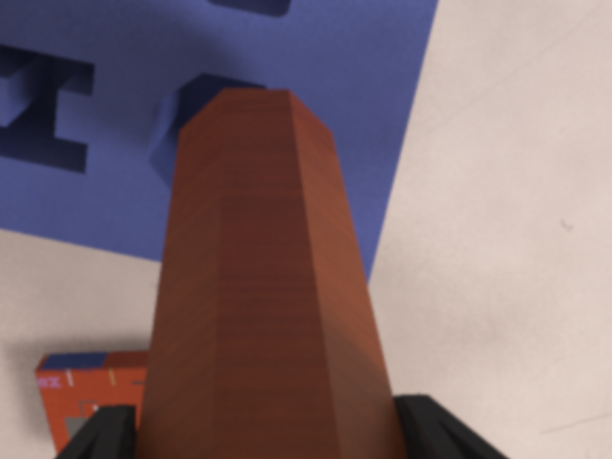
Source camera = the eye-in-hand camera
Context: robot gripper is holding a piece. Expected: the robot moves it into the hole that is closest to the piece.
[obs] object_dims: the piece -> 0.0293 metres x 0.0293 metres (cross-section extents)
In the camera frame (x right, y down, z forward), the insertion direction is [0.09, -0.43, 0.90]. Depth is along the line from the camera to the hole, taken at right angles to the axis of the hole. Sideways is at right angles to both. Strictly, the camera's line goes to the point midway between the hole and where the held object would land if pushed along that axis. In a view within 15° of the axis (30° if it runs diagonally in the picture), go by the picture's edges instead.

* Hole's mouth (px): [222, 148]
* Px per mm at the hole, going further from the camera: 4.3
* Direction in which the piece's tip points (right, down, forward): [-0.07, -0.46, 0.88]
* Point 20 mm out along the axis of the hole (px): [205, 185]
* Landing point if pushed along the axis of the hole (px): [265, 131]
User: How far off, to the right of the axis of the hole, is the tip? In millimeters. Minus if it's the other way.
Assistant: 6.9
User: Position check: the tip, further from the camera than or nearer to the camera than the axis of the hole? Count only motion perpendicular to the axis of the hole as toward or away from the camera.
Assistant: Nearer
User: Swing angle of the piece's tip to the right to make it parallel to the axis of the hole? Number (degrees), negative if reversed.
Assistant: 9
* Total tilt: 9°
